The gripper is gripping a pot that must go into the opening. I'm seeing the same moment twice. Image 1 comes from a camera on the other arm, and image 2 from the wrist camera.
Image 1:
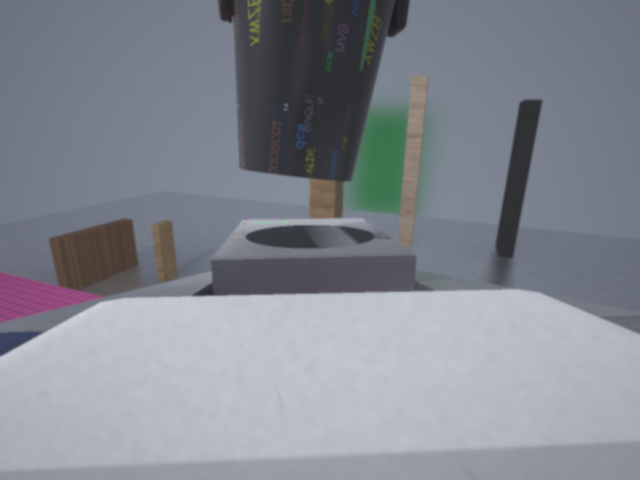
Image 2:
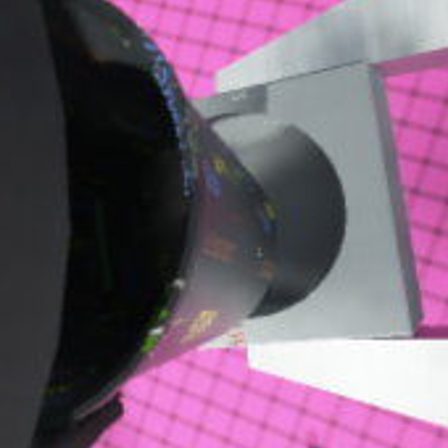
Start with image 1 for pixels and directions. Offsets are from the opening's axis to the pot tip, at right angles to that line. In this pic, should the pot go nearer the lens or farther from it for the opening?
Nearer
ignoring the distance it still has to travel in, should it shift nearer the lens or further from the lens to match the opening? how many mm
nearer the lens, 7.7 mm
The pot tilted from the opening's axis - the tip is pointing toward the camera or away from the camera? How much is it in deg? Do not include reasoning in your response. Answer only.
away, 1 degree
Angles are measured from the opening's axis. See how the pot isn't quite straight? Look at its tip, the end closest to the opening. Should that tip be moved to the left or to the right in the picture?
Right
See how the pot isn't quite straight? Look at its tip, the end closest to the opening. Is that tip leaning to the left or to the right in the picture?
Left
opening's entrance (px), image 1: (310, 234)
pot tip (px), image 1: (296, 174)
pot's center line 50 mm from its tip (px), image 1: (309, 39)
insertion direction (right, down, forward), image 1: [0.00, 0.98, 0.20]
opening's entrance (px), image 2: (237, 215)
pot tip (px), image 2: (175, 243)
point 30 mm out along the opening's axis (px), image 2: (195, 216)
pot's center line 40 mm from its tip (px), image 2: (96, 227)
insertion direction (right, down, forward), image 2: [0.51, 0.00, 0.86]
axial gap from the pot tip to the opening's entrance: 23.1 mm
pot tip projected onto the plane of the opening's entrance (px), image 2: (208, 240)
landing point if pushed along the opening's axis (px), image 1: (297, 231)
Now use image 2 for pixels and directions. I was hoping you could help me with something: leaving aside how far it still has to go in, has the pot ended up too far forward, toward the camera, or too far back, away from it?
back
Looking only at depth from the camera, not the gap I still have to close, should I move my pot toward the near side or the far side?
Toward the near side.
